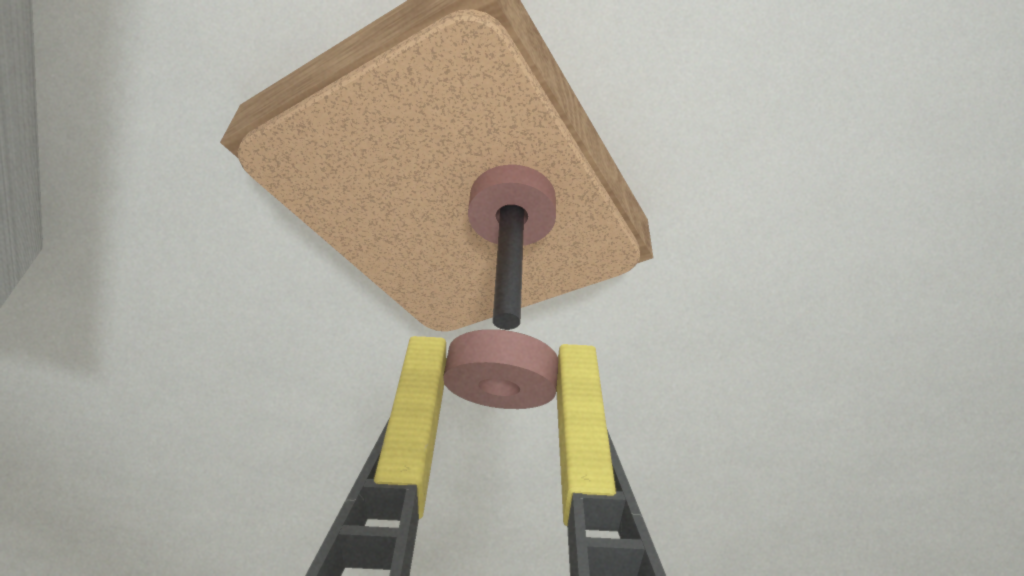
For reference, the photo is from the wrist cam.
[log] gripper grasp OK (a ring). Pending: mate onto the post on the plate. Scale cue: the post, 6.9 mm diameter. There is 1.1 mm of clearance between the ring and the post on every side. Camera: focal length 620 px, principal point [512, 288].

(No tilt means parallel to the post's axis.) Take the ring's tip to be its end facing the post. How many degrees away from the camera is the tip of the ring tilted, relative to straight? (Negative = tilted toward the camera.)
-7°
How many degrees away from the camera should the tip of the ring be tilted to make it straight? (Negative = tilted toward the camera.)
7°
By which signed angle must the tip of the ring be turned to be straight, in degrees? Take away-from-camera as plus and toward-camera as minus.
+7°
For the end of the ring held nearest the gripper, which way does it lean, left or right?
left
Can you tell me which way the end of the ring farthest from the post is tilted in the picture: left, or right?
Left
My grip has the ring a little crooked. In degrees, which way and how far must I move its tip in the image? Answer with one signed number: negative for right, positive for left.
4°
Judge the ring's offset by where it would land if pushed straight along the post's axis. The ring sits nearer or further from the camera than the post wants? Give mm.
Nearer, 5 mm.
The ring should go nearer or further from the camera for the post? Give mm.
Further, 5 mm.
